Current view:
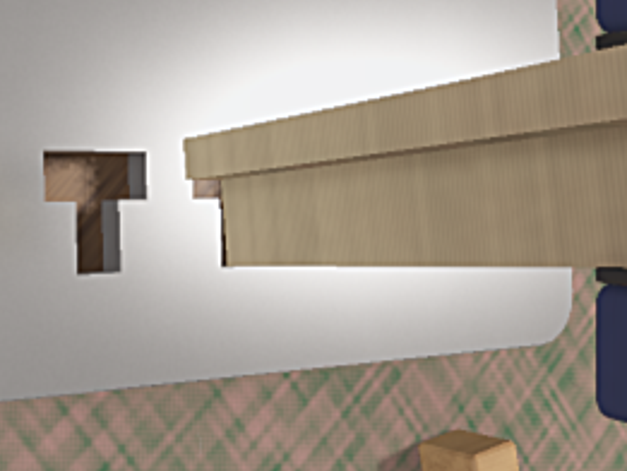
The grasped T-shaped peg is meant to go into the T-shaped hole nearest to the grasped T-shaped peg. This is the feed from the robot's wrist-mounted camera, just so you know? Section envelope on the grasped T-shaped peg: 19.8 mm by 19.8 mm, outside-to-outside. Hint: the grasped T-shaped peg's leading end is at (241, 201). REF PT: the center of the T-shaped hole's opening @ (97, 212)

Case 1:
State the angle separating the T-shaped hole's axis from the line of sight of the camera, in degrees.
35.7°
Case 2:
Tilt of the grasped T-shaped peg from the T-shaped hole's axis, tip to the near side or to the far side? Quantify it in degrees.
far side, 4.9°
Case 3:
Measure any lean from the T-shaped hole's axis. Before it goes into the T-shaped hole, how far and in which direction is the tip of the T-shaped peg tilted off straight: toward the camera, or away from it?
4.9° away from the camera
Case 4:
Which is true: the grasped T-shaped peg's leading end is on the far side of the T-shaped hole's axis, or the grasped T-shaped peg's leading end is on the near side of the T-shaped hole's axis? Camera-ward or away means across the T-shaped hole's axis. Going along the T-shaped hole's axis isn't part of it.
far side
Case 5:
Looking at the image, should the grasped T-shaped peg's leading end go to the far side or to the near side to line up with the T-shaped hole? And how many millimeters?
near side, 4.5 mm
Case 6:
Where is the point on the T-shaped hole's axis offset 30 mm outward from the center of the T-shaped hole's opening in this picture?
(215, 212)
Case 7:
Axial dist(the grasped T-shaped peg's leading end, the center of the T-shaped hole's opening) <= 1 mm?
no
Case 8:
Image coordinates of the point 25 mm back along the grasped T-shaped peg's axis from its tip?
(371, 189)
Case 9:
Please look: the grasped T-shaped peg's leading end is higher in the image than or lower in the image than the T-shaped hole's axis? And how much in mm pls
higher, 1.5 mm
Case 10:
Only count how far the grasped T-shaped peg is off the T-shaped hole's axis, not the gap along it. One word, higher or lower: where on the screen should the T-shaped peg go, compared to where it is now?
lower
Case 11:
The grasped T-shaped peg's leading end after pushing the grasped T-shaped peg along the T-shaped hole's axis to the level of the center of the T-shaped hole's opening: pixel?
(117, 203)
